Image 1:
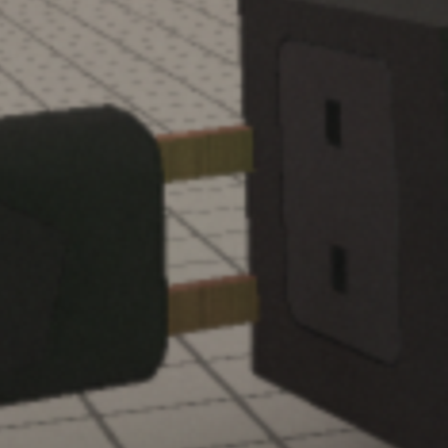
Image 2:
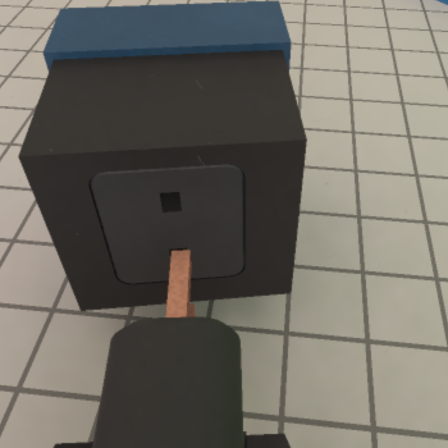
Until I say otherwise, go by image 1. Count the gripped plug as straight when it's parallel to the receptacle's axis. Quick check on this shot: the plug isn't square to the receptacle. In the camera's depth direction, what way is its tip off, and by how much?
Toward the camera, 3°

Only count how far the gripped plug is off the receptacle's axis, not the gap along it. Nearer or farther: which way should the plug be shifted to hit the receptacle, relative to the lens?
Farther

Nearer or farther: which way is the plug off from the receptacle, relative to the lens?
Nearer

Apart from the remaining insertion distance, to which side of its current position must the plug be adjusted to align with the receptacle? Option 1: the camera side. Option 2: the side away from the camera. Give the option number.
2

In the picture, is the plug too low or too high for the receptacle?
It's too low in the picture.

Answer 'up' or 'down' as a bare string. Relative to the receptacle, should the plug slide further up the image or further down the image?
up

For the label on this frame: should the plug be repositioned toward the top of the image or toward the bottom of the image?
Top
